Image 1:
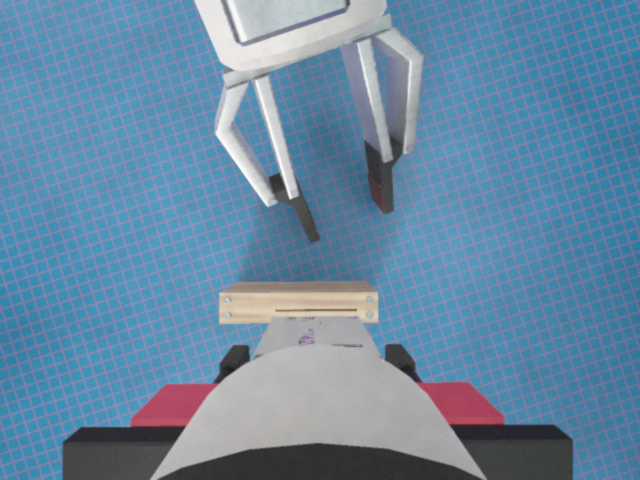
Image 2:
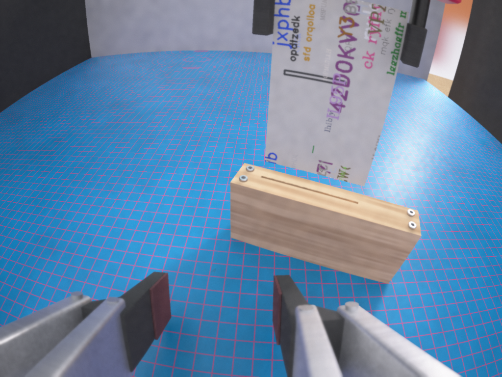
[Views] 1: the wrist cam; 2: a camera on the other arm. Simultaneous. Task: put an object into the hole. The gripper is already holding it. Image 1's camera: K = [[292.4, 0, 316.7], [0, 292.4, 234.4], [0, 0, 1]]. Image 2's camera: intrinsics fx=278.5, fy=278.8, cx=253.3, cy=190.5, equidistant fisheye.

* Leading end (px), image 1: x=315, y=316
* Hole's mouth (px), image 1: x=316, y=310
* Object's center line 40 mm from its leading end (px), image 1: x=316, y=339
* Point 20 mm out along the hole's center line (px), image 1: x=316, y=318
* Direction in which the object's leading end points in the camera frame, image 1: [-0.02, 0.00, 1.00]
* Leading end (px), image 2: x=314, y=173
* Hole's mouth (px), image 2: x=309, y=189
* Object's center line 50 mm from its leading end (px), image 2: x=330, y=79
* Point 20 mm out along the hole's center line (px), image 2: x=316, y=158
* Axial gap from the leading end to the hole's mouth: 9.9 mm
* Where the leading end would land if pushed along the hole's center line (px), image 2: x=310, y=187
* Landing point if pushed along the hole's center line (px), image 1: x=315, y=312
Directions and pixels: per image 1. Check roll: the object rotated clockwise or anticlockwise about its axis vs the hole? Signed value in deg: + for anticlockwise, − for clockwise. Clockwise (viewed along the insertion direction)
0
